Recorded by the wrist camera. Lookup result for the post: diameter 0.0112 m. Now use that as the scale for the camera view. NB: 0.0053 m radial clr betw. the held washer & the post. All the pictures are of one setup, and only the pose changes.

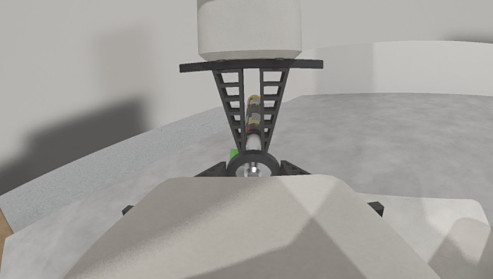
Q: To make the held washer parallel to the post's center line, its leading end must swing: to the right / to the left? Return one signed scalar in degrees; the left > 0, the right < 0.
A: -1

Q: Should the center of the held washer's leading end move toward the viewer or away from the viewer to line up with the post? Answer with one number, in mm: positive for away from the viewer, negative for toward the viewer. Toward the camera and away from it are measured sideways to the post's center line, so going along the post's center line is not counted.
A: 6

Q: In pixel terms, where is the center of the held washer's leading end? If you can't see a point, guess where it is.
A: [253, 171]

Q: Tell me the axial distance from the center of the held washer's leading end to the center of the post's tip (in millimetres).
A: 3 mm

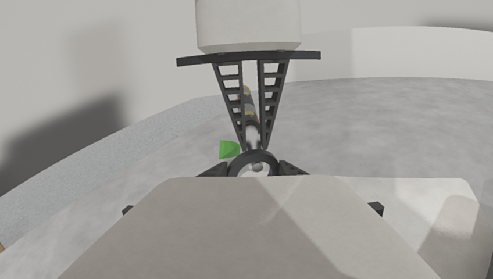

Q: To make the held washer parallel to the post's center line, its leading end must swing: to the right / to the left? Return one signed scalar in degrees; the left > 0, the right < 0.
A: -10

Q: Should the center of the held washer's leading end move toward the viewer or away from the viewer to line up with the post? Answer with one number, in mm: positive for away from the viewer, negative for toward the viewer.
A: 3

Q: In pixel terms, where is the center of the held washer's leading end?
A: [252, 171]

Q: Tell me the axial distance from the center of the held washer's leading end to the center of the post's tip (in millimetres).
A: 7 mm

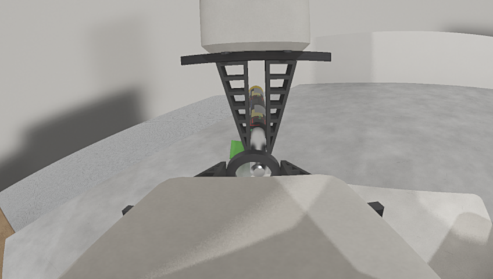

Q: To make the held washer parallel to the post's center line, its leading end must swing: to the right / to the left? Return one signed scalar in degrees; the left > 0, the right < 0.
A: 0

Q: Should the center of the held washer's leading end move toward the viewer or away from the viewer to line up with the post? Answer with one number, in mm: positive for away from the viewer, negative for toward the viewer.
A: 2

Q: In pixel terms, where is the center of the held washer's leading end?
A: [253, 171]

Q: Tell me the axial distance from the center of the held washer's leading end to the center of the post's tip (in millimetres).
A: 1 mm

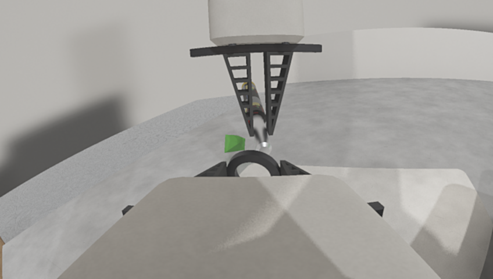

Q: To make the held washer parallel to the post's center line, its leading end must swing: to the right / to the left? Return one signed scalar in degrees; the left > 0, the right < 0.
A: 17

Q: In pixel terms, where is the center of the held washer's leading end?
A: [254, 171]

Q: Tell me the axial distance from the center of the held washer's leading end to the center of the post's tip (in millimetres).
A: 21 mm

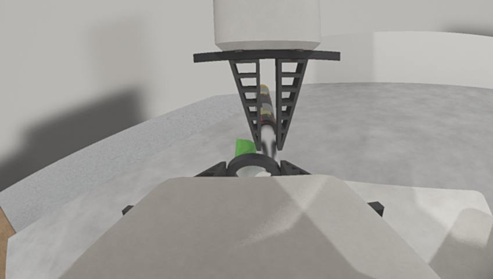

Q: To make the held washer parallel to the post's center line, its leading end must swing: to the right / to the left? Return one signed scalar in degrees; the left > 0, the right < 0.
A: 3

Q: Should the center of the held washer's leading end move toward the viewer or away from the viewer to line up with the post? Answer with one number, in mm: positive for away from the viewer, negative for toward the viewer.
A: 2

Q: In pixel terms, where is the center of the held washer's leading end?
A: [253, 171]

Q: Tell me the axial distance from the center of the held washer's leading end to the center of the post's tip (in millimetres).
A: 5 mm
